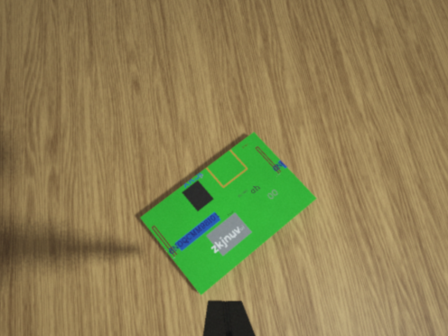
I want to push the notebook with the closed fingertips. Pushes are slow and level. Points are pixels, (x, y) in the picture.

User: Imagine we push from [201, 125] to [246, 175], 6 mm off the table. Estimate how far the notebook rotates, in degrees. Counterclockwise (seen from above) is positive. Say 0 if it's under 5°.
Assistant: -21
